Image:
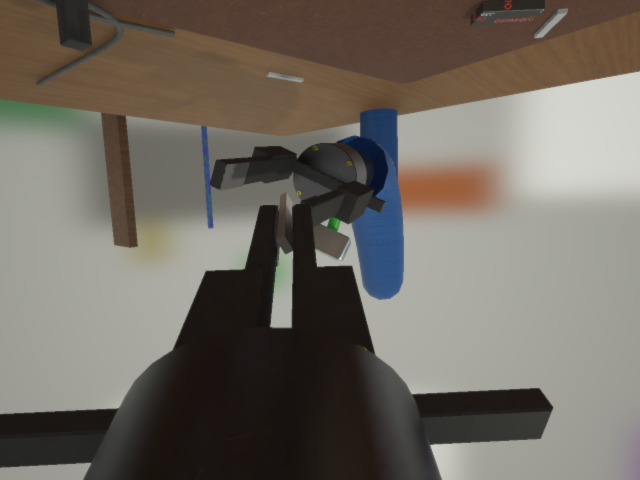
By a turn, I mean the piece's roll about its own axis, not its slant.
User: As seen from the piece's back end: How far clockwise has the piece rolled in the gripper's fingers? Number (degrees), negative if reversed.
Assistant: -26

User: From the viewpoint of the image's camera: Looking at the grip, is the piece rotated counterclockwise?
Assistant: Yes

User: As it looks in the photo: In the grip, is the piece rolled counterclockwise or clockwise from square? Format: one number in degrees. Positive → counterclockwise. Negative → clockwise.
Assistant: +26
